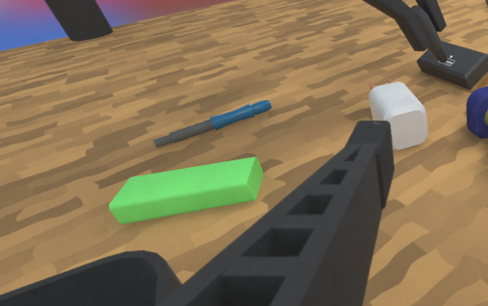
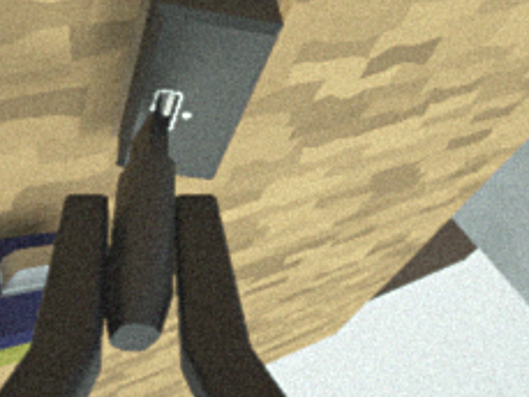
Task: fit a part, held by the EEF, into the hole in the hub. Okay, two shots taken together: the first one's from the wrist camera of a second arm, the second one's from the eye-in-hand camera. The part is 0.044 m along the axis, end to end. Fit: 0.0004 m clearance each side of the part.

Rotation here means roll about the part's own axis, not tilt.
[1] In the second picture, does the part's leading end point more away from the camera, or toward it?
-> away
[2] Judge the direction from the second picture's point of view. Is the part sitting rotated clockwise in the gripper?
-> yes
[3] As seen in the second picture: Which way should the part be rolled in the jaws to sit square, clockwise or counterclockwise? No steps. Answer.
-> counterclockwise
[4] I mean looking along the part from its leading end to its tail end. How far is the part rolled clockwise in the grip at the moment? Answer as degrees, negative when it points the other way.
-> -24
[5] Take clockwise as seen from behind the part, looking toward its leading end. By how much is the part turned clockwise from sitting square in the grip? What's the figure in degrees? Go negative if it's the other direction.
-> 24
